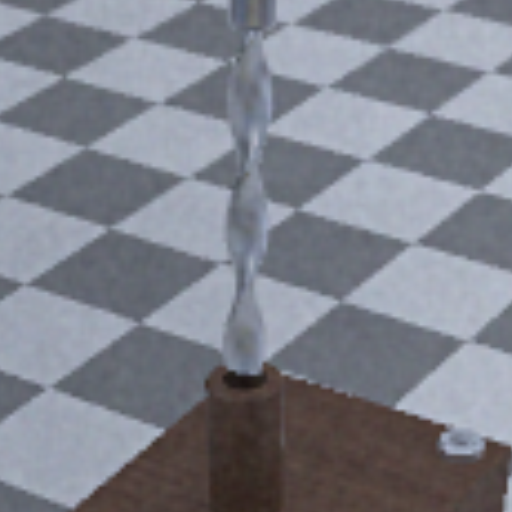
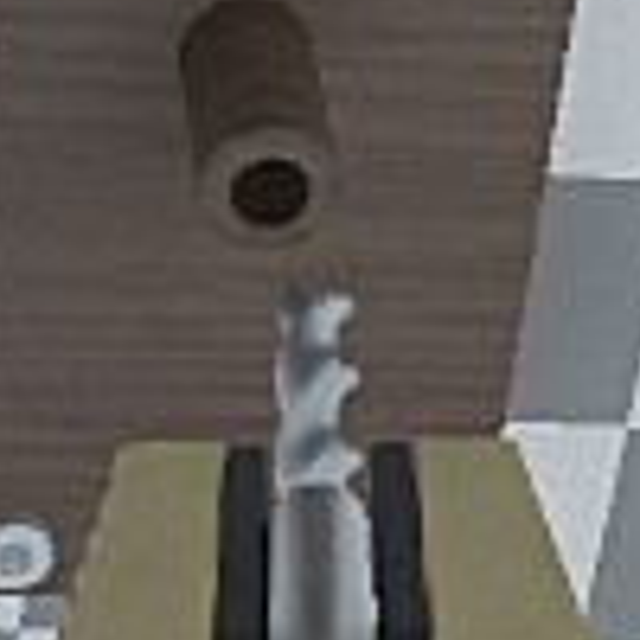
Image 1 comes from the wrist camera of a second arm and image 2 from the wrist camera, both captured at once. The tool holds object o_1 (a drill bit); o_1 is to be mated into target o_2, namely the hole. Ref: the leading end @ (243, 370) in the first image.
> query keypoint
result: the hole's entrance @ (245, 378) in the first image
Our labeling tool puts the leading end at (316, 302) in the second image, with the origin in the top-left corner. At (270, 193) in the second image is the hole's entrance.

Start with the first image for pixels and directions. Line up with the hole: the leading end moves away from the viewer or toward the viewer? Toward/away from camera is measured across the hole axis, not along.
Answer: away
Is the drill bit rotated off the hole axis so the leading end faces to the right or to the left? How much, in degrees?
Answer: left, 2 degrees
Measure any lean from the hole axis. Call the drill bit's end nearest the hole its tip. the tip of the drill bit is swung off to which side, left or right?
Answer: left
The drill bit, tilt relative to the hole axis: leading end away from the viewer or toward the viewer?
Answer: toward
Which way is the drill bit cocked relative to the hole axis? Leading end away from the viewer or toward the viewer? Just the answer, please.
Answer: toward
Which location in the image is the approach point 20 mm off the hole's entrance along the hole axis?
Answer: (244, 225)
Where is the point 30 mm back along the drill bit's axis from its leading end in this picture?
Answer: (249, 99)
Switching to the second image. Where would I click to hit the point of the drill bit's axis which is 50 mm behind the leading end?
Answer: (321, 623)
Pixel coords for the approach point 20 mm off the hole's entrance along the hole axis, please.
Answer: (300, 367)
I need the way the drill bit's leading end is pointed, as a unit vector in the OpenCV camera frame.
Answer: [0.01, -0.20, 0.98]
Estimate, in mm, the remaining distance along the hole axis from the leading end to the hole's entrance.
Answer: 4.9 mm
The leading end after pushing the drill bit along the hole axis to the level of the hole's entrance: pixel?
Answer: (308, 261)
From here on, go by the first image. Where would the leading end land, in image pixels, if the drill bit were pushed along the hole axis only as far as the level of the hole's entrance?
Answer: (243, 405)
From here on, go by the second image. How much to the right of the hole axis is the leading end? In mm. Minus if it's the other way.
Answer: +1.8
